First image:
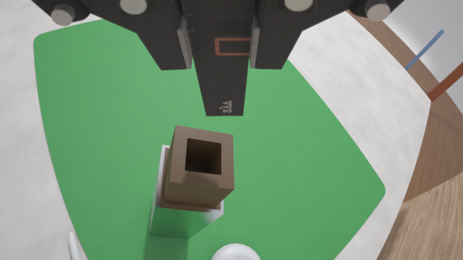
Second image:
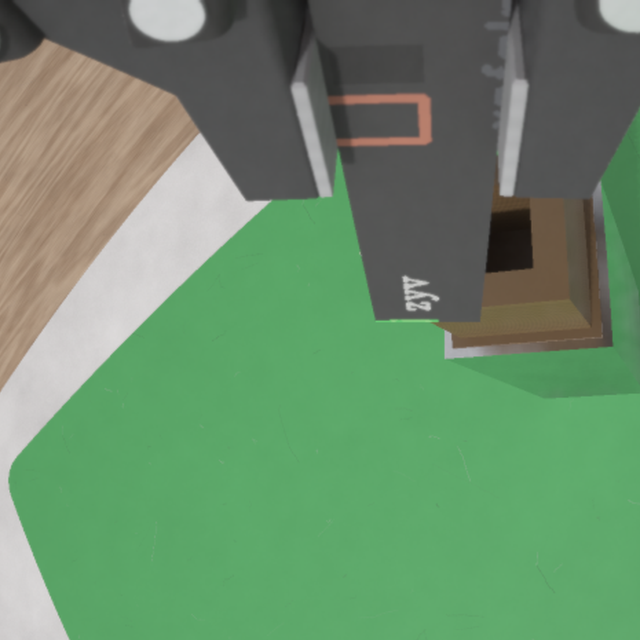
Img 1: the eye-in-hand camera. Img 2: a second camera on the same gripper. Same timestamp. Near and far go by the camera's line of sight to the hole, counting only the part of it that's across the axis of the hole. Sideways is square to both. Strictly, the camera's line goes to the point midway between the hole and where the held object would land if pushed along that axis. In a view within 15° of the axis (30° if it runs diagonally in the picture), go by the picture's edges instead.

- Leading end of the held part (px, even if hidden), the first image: (224, 100)
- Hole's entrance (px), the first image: (203, 156)
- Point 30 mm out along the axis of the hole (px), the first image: (225, 117)
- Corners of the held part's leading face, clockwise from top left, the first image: (208, 86), (241, 86), (241, 115), (207, 115)
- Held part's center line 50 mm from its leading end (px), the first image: (219, 3)
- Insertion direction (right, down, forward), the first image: [-0.33, 0.52, 0.78]
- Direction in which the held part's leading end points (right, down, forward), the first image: [0.00, 0.35, 0.94]
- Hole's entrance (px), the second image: (486, 229)
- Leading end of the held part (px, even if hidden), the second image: (428, 277)
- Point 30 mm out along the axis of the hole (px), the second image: (424, 163)
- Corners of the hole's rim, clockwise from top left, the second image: (441, 192), (528, 180), (533, 268), (443, 278)
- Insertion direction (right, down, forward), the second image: [0.33, 0.12, 0.94]
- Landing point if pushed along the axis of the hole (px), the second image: (475, 309)
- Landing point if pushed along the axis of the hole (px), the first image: (209, 130)
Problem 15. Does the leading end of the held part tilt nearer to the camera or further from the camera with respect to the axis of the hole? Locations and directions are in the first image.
Further
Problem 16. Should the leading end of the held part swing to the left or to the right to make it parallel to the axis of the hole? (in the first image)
Left
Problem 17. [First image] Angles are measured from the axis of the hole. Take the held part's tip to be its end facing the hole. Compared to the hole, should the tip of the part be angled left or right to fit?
Left.
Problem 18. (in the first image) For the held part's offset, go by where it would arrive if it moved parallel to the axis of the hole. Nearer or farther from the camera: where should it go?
nearer
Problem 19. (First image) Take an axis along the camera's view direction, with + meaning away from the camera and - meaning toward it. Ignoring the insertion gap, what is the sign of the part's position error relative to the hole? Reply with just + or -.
+
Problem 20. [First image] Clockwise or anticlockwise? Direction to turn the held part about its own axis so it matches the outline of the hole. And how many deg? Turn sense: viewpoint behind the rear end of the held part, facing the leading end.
Clockwise, 1°
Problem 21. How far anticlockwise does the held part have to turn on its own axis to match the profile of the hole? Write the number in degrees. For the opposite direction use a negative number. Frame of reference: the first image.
-1
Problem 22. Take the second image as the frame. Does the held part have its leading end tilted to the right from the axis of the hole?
No
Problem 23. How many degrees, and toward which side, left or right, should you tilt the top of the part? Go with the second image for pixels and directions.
19 degrees, left
